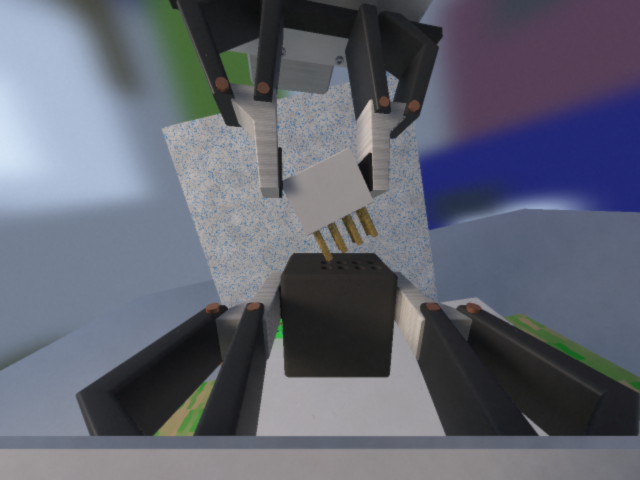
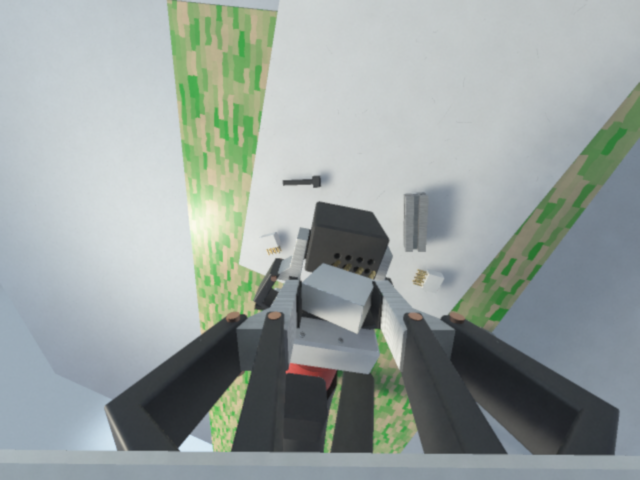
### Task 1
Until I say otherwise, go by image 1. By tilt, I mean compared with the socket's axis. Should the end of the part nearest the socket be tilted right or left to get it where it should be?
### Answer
left
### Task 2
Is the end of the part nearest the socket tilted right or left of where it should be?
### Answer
right
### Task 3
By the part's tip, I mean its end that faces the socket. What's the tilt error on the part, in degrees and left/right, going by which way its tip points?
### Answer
26° right
